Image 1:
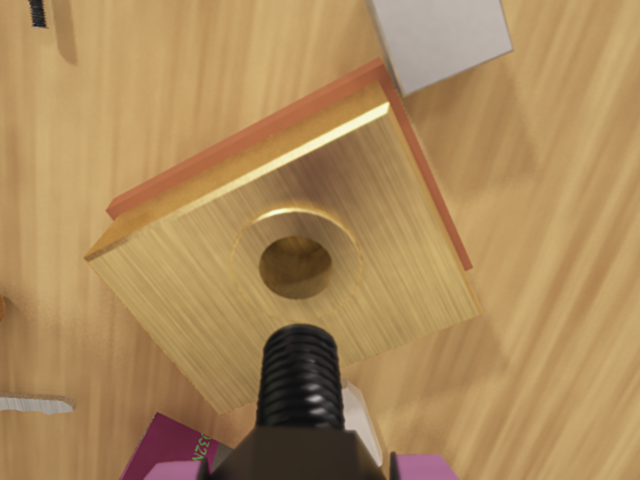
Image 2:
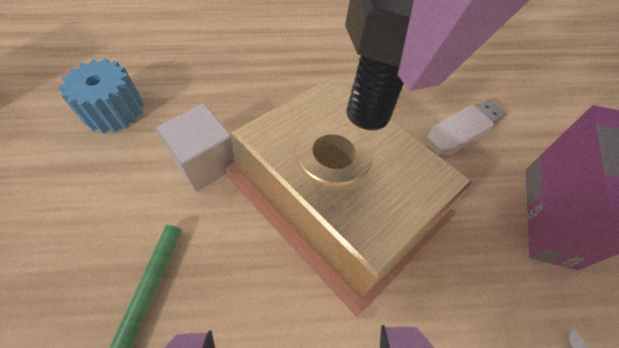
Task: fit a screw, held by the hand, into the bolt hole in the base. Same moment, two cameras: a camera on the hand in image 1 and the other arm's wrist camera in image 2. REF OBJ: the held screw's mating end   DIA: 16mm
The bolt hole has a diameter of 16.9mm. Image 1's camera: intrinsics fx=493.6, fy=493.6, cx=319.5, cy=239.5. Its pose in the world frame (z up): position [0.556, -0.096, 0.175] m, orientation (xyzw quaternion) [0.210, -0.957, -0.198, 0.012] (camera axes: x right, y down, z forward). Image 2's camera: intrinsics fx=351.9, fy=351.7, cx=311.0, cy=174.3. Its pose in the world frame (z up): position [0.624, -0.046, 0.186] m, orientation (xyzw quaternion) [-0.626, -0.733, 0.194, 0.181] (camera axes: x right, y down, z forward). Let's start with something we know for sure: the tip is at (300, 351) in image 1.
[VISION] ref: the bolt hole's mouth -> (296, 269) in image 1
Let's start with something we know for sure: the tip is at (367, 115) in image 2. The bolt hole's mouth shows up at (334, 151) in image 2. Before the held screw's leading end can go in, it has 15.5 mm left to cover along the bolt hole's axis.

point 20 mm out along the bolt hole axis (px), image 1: (290, 324)
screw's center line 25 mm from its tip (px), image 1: (299, 455)
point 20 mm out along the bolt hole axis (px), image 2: (343, 113)
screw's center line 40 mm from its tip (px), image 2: (403, 4)
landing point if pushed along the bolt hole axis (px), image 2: (358, 144)
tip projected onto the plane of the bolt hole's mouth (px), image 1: (303, 306)

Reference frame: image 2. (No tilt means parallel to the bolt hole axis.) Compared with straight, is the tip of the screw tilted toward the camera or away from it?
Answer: The tip is tilted 2.4° toward the camera.

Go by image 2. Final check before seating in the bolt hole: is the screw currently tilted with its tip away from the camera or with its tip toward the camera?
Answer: It is tilted with its tip 2.4° toward the camera.

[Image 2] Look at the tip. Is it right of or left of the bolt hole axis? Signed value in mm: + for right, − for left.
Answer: 8

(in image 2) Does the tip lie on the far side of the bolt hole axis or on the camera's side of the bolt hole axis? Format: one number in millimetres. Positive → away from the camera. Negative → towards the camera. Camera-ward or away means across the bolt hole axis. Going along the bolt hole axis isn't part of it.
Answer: 7

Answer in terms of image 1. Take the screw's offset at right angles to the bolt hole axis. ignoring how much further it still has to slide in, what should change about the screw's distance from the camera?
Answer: make it closer

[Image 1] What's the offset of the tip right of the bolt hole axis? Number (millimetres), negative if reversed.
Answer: 2

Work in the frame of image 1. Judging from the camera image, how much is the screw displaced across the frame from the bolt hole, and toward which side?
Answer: 2 mm toward the right
